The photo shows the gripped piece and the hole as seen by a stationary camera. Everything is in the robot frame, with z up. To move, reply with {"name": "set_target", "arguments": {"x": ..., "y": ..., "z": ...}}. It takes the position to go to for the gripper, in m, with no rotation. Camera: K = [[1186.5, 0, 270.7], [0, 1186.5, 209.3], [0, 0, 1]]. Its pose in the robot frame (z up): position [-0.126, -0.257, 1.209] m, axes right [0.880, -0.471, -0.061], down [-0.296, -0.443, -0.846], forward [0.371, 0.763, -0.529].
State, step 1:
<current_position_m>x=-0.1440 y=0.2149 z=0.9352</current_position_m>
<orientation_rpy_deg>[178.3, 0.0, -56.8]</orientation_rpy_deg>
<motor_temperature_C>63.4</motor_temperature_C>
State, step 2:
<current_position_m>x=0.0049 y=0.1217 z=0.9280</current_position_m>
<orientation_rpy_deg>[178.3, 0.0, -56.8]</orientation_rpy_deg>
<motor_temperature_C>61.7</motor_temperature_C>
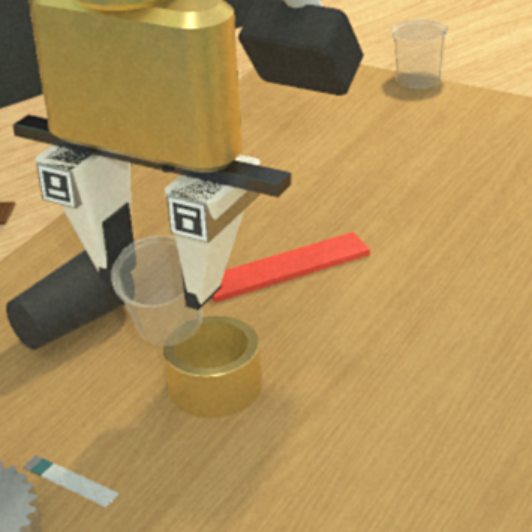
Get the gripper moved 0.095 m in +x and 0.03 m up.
{"name": "set_target", "arguments": {"x": 0.0999, "y": 0.1217, "z": 0.9580}}

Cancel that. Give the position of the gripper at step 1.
x=-0.1440 y=0.2149 z=0.9352

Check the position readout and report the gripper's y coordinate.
0.1217
